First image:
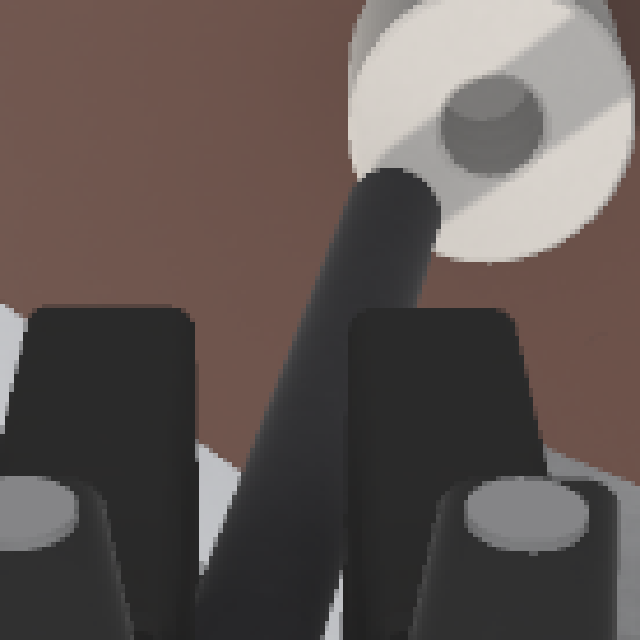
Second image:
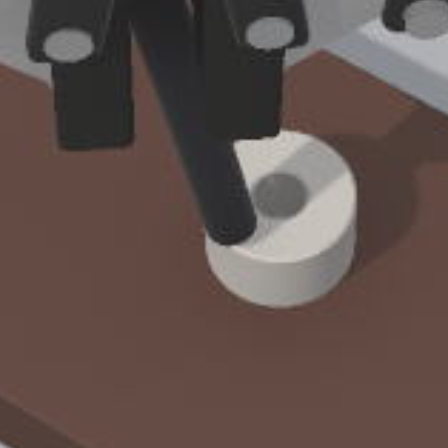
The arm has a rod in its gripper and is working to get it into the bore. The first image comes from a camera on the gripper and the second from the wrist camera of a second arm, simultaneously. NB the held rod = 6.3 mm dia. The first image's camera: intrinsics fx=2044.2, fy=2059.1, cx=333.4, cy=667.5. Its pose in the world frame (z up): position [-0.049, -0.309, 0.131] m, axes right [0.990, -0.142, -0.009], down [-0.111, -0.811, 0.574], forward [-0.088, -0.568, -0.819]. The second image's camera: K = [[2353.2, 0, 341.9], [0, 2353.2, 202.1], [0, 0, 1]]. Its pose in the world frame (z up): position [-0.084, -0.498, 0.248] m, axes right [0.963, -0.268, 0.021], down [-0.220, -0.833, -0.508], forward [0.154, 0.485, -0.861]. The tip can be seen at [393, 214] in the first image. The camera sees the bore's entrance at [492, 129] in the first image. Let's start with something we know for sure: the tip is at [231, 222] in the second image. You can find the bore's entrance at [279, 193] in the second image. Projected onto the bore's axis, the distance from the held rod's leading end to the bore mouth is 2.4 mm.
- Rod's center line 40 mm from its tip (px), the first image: [285, 537]
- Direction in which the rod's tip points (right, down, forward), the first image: [0.16, -0.57, 0.81]
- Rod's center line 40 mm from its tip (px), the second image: [167, 39]
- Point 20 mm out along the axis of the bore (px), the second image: [279, 103]
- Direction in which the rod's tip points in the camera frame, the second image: [0.12, 0.48, 0.87]
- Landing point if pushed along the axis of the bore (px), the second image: [231, 232]
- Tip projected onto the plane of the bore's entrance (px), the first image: [392, 199]
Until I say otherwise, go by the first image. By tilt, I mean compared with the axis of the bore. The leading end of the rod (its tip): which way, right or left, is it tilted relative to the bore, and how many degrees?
Right, 8°
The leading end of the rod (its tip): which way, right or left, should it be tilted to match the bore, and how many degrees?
Left, 8°
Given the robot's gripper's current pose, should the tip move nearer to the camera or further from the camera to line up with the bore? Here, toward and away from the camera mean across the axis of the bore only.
Nearer
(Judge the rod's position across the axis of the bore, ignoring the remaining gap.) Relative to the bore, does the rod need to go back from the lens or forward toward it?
Forward toward the lens, 4.0 mm.
